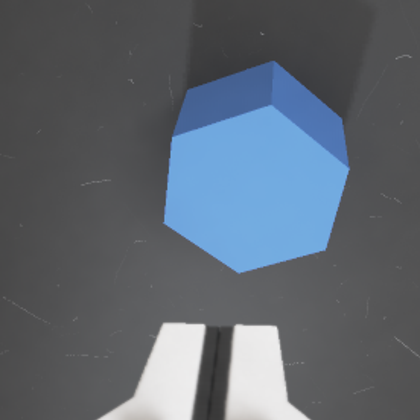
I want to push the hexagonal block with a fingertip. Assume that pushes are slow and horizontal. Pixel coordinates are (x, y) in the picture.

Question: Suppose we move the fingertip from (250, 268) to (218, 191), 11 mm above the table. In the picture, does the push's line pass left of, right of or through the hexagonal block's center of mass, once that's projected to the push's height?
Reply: Left of it

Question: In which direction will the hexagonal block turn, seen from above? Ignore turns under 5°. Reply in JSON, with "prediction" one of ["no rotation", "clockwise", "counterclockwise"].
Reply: {"prediction": "clockwise"}
